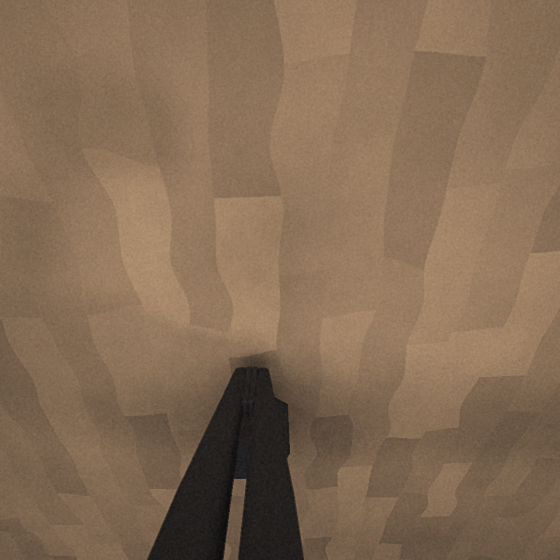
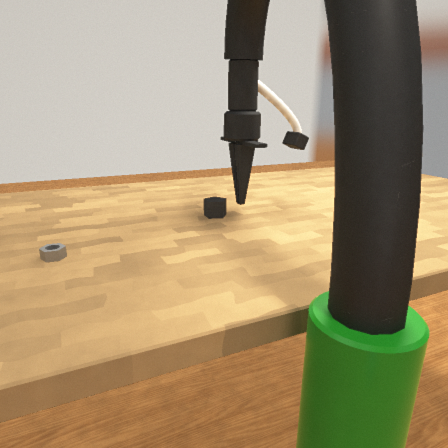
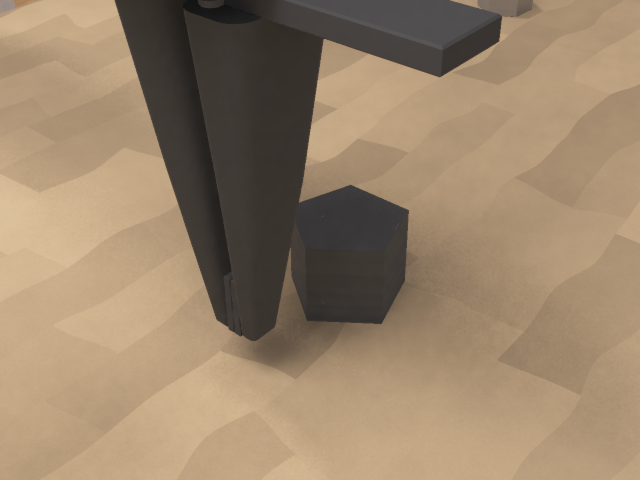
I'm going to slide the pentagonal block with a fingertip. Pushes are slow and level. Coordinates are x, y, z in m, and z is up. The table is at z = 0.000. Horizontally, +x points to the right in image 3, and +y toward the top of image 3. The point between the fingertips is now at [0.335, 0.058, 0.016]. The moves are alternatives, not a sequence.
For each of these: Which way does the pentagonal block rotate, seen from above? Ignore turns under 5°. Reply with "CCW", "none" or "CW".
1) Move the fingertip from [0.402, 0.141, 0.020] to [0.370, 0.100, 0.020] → none
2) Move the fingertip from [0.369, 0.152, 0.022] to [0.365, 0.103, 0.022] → none
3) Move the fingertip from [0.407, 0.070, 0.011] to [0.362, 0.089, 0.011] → CW
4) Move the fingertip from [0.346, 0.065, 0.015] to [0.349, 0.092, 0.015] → CW
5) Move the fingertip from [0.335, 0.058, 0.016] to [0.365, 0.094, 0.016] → none
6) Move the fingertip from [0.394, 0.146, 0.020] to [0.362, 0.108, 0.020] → CCW
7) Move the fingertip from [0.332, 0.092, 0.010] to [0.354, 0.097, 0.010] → CW
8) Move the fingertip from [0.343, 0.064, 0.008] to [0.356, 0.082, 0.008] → none
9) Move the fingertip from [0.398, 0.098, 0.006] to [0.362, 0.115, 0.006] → CCW
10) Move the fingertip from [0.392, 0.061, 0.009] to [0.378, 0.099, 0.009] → CCW
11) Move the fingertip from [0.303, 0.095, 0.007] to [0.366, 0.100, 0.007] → CW
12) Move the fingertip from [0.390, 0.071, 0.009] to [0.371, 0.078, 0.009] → CW
